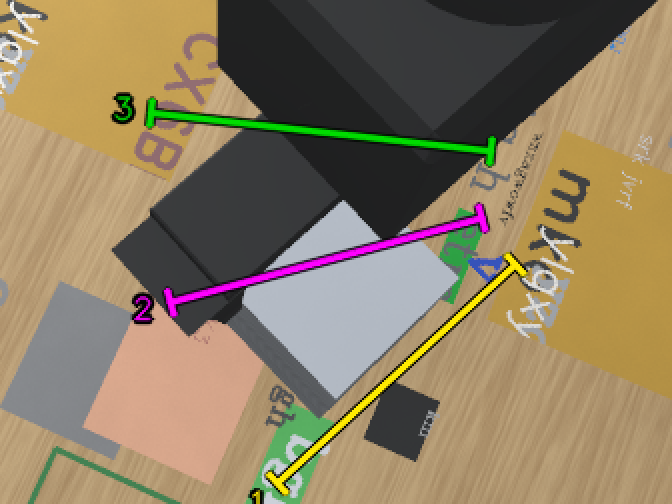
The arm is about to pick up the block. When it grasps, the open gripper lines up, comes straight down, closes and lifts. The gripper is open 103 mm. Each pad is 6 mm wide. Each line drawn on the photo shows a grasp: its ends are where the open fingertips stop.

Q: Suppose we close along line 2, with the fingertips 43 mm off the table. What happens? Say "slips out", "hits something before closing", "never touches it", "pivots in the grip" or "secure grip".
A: secure grip
